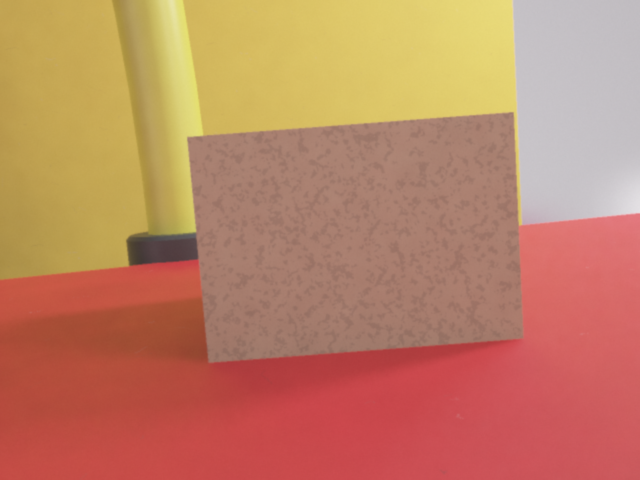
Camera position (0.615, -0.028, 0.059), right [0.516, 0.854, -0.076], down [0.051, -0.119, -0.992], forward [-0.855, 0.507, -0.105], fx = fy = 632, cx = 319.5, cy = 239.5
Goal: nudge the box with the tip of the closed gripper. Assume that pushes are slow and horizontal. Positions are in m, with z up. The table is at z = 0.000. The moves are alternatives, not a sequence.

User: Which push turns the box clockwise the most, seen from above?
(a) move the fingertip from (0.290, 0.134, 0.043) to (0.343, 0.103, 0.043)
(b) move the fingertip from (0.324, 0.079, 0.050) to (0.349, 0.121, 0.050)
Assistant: (b)
